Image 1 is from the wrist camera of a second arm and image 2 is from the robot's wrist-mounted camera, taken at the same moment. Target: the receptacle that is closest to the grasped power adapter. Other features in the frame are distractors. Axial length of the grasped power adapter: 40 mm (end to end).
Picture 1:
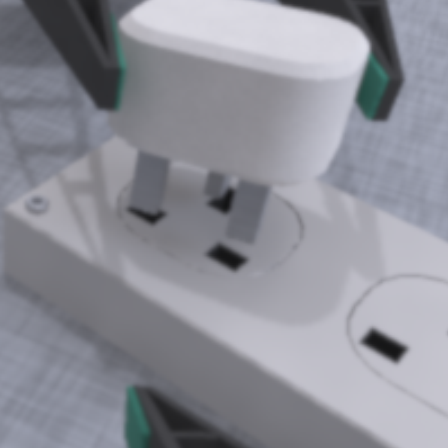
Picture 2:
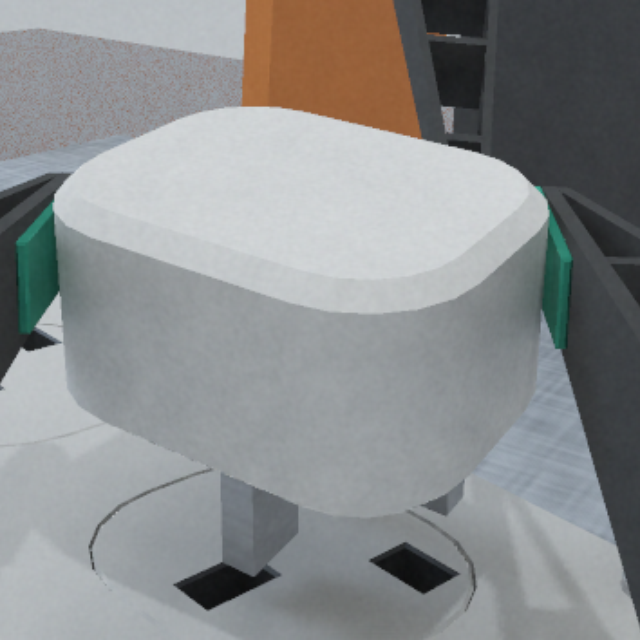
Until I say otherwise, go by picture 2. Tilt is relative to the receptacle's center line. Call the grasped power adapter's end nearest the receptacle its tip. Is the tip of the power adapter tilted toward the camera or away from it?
away
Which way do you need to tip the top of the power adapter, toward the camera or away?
away
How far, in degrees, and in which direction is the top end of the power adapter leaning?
3° to the left
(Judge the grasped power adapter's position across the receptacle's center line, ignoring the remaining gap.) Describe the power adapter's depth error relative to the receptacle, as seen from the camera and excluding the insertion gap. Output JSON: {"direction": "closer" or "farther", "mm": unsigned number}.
{"direction": "farther", "mm": 2}
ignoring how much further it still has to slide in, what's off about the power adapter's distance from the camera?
it's too far
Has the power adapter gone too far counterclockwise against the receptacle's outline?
Yes
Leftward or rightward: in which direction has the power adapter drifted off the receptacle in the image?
Rightward
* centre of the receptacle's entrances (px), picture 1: [209, 214]
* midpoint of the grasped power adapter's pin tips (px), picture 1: [206, 204]
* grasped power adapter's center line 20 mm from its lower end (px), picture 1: [224, 120]
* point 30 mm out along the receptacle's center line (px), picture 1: [237, 98]
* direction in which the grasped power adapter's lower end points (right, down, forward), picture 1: [-0.07, 0.78, 0.62]
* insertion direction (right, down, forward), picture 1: [-0.04, 0.67, 0.74]
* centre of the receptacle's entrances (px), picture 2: [282, 554]
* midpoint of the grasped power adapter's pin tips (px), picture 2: [301, 511]
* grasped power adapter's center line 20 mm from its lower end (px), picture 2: [301, 354]
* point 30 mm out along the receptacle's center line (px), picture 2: [295, 294]
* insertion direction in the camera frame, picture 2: [-0.06, 0.98, 0.18]
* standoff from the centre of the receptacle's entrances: 4 mm
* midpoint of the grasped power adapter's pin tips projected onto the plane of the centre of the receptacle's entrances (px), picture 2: [299, 547]
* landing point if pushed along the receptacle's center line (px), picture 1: [202, 219]
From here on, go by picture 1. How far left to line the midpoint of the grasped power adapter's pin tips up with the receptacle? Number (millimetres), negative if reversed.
-1
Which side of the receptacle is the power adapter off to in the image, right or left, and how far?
Left, 1 mm
